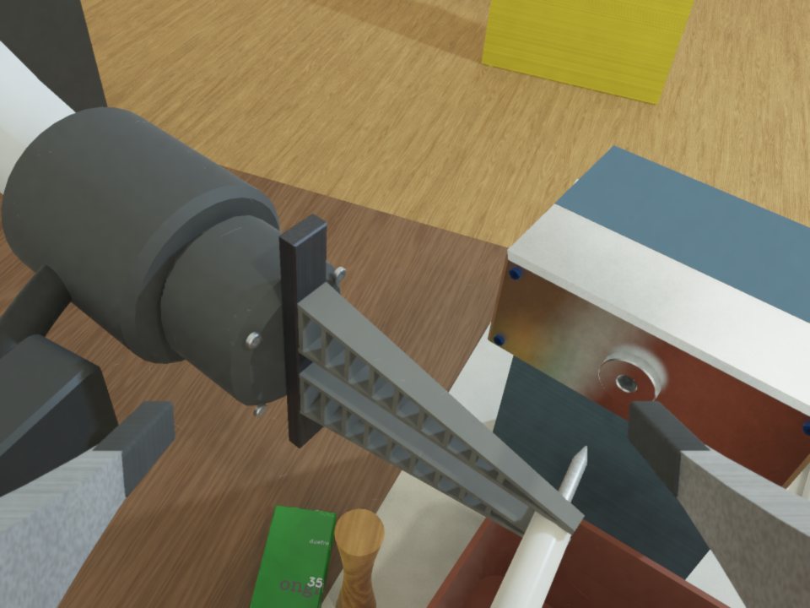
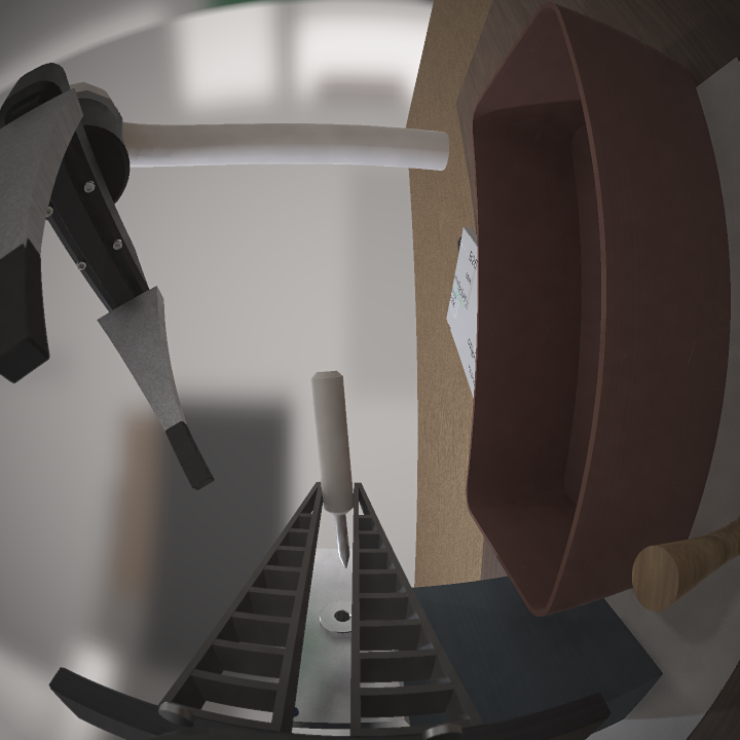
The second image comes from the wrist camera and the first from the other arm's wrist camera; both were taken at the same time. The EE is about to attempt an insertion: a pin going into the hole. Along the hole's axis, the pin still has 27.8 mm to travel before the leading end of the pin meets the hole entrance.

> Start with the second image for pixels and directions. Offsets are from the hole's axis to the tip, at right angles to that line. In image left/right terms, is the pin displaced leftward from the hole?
No
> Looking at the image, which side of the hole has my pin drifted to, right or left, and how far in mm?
Right, 1.7 mm
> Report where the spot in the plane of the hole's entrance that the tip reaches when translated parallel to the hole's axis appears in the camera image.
(346, 615)
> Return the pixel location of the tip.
(346, 567)
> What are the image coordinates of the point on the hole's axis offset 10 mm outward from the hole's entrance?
(342, 600)
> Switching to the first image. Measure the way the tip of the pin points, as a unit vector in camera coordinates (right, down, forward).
[0.48, -0.55, 0.69]
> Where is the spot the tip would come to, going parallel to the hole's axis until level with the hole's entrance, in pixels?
(626, 387)
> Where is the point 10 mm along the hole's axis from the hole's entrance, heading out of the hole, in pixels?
(612, 403)
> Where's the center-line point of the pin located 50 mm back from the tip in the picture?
(525, 586)
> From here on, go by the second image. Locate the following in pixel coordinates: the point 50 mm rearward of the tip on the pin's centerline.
(332, 441)
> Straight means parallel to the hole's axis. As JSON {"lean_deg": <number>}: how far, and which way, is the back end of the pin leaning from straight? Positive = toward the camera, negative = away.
{"lean_deg": -8}
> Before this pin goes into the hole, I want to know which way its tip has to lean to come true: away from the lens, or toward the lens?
Away from the lens
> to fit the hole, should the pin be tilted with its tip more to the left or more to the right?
left
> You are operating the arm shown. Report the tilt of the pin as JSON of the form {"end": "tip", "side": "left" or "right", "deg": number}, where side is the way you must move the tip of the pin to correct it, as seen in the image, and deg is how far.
{"end": "tip", "side": "left", "deg": 5}
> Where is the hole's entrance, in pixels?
(342, 615)
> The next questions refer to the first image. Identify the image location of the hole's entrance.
(626, 383)
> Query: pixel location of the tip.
(586, 446)
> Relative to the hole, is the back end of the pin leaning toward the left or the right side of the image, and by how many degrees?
Toward the right side, 8 degrees
